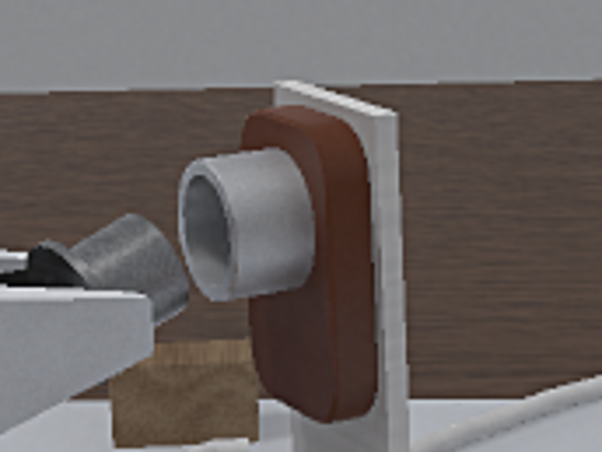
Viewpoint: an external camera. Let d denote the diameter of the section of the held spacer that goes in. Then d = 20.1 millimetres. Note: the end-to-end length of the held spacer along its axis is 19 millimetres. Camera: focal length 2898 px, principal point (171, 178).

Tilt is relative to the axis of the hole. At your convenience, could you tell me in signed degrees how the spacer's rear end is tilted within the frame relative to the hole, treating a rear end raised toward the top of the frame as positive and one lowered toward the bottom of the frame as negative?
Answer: -20°
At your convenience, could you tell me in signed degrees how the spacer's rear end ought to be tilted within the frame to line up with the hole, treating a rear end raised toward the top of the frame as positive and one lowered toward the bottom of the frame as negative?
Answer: +20°
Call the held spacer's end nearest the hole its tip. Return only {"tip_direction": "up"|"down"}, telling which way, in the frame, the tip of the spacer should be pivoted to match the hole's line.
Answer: {"tip_direction": "down"}
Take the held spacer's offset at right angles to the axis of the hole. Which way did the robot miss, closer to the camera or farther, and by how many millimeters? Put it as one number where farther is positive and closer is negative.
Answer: +4.6 mm
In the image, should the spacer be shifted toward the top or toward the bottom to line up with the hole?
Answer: Toward the top
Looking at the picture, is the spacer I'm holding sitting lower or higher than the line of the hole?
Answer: lower
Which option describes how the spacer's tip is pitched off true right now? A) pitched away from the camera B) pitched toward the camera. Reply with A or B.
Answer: A
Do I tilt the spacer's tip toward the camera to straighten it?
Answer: Yes.
